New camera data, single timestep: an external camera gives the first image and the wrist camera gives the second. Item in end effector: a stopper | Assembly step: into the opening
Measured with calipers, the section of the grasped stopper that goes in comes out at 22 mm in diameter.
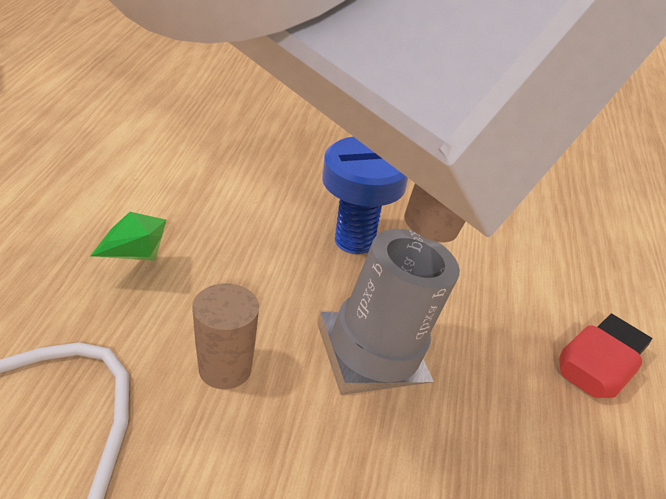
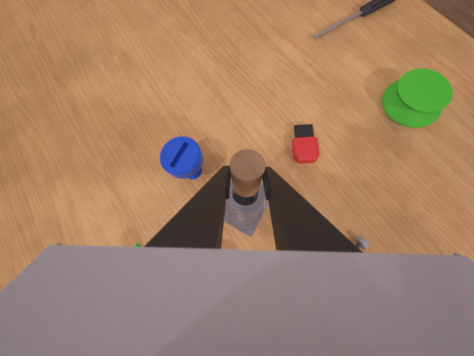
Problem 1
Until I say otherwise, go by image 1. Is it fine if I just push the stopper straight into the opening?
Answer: Yes. It's lined up and straight, so slide it straight in.
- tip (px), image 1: (430, 224)
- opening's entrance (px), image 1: (416, 257)
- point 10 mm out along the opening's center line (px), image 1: (425, 235)
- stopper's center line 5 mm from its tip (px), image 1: (436, 213)
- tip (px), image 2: (245, 185)
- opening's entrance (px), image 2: (245, 192)
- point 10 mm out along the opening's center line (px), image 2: (245, 187)
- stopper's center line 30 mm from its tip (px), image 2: (247, 166)
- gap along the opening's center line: 15.1 mm
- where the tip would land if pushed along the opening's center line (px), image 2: (245, 192)
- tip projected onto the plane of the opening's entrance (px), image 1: (416, 257)
